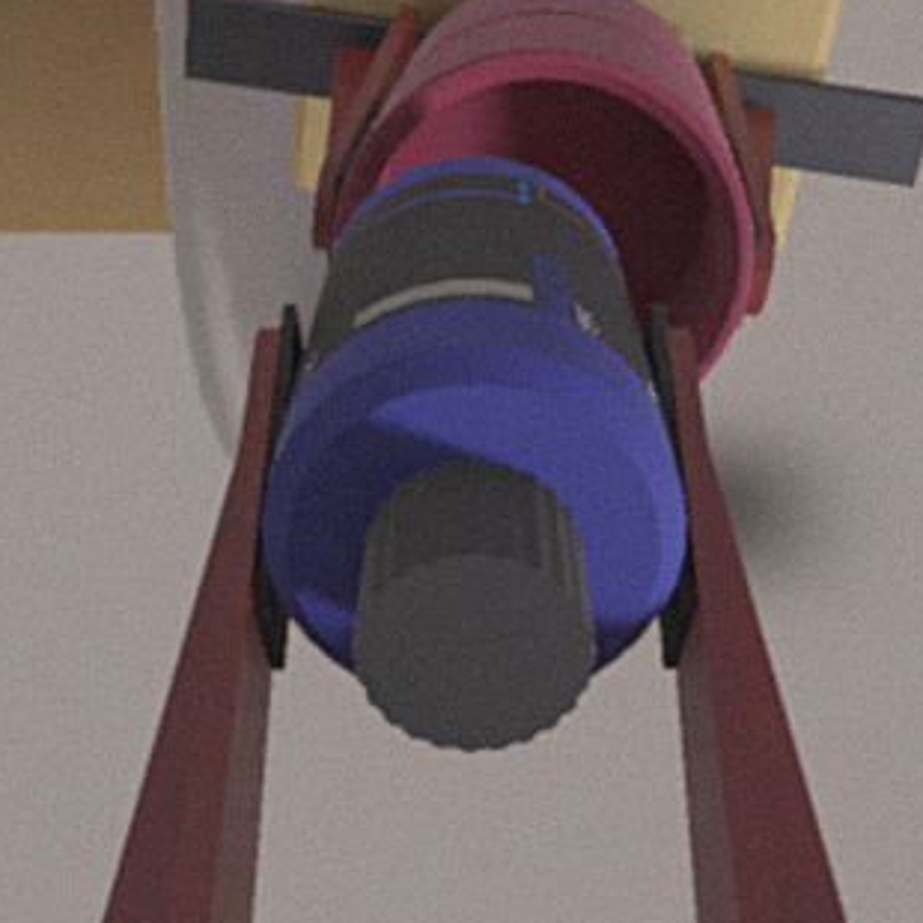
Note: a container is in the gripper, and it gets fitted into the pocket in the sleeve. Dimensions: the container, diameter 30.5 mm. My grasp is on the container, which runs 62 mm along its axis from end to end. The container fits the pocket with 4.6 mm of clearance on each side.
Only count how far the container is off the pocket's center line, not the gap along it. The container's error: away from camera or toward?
Away from the camera.

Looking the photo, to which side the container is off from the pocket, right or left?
Left

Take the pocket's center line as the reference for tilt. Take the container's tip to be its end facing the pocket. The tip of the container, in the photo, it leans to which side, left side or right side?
left

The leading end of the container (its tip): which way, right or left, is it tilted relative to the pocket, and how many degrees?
Left, 4°

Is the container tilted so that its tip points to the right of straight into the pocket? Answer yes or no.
no
